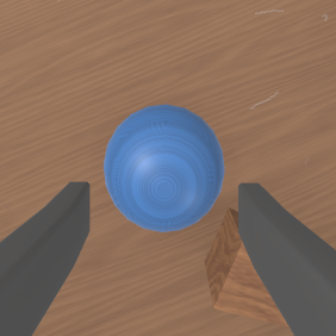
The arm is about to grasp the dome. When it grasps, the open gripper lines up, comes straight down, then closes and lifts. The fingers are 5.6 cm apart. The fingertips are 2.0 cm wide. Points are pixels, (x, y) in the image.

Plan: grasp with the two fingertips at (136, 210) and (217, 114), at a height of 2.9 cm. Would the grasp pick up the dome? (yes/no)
no
